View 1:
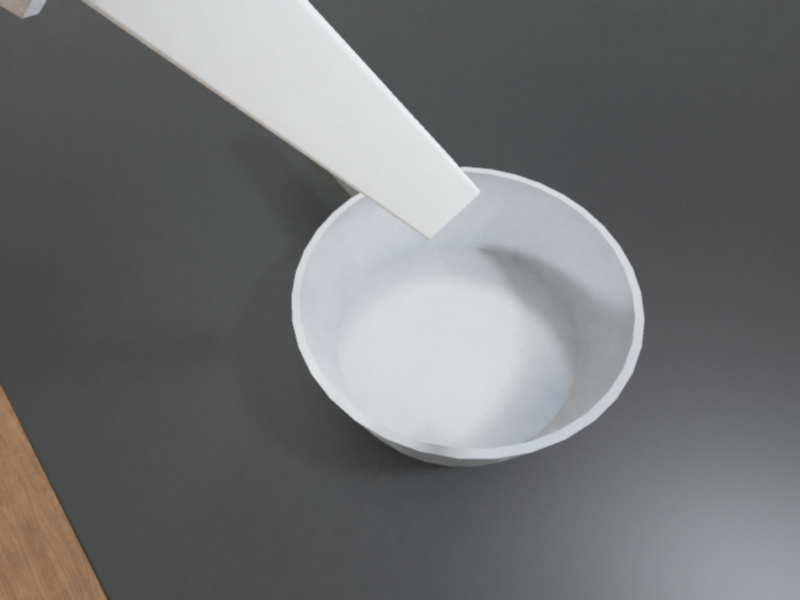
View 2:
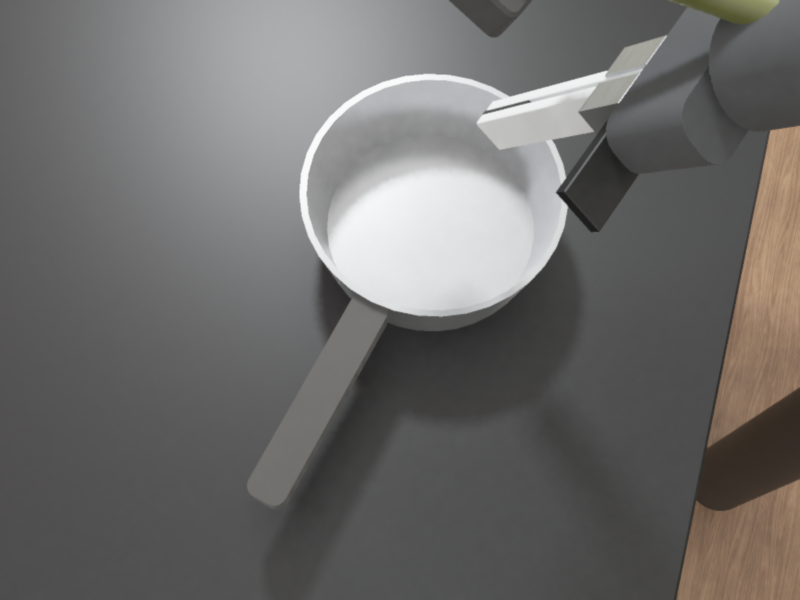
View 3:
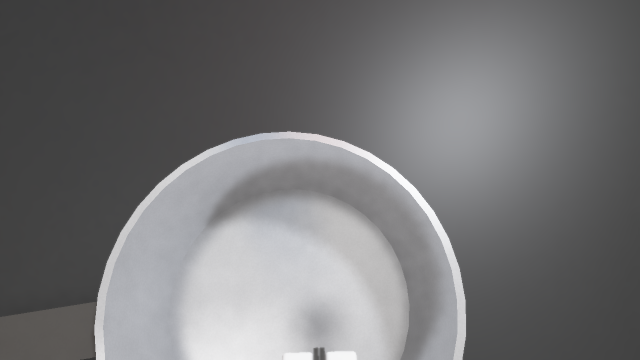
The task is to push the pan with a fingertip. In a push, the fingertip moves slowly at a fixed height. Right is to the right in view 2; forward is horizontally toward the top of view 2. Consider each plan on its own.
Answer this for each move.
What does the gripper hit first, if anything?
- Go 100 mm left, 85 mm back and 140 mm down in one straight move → The pan
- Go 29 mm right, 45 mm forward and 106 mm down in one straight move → The pan
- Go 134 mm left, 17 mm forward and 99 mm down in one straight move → The pan
